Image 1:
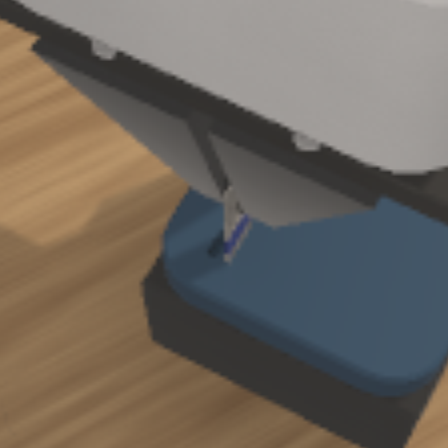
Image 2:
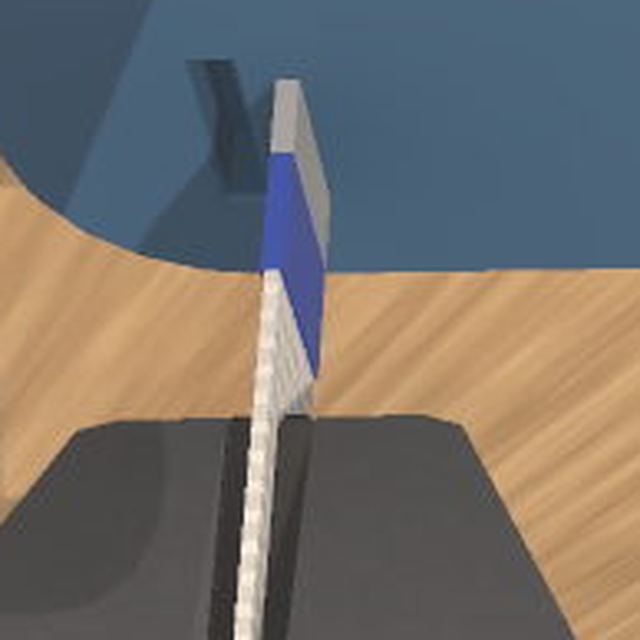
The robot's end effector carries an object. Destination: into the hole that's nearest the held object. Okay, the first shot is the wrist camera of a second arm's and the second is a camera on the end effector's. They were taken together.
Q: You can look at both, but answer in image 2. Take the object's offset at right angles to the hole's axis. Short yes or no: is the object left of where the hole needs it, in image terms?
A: No
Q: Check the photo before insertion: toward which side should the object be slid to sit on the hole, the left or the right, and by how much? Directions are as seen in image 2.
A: The left, 4 mm
